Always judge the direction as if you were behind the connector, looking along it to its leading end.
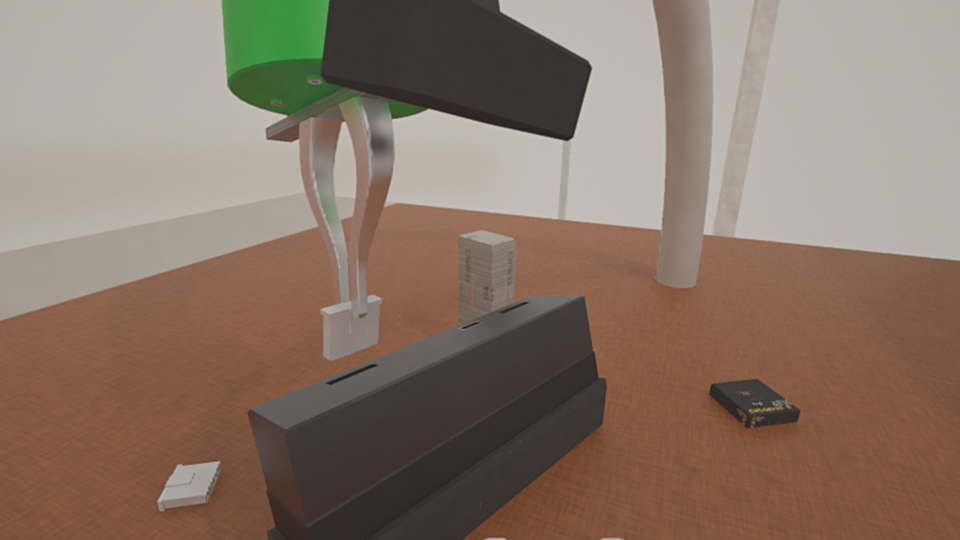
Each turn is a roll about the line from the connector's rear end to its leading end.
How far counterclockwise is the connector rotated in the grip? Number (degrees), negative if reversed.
7
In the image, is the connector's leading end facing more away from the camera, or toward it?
away
